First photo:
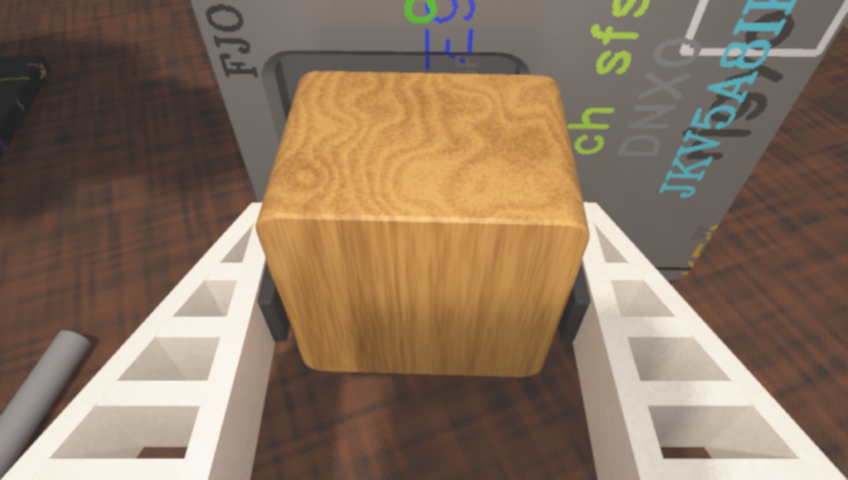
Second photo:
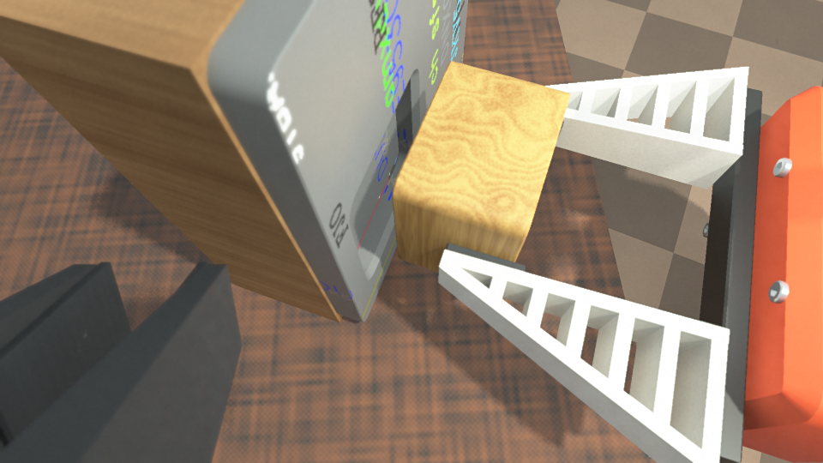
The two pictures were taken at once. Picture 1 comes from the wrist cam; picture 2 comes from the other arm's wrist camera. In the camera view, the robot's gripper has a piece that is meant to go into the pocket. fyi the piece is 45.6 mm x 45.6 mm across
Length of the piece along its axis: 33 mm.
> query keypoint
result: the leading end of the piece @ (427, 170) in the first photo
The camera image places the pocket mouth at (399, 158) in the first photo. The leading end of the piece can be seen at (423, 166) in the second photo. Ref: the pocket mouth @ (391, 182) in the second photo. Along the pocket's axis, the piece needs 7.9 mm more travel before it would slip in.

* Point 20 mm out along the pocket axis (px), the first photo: (395, 227)
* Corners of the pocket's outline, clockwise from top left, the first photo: (267, 59), (524, 62), (497, 230), (308, 228)
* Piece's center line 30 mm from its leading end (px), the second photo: (521, 197)
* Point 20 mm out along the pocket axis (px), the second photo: (455, 201)
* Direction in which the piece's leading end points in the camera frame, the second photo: [-0.93, -0.31, 0.17]
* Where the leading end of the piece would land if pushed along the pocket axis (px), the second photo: (398, 159)
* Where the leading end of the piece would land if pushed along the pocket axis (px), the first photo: (428, 144)
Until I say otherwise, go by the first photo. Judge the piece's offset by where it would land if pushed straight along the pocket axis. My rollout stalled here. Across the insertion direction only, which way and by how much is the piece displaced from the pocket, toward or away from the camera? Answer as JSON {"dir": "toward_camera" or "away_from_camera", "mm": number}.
{"dir": "toward_camera", "mm": 4}
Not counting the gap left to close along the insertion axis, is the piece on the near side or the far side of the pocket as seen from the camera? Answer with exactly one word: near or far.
near
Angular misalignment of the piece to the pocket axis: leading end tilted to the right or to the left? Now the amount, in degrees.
Right, 0.8°
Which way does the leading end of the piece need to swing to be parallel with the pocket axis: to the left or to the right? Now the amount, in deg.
Left, 0.8°
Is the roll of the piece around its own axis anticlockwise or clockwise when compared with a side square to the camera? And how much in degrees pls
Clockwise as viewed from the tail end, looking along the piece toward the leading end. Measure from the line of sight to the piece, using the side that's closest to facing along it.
Anticlockwise, 1.4°
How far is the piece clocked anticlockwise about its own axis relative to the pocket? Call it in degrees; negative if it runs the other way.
0.0
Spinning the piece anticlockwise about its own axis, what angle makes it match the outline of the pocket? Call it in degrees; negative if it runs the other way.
0.0
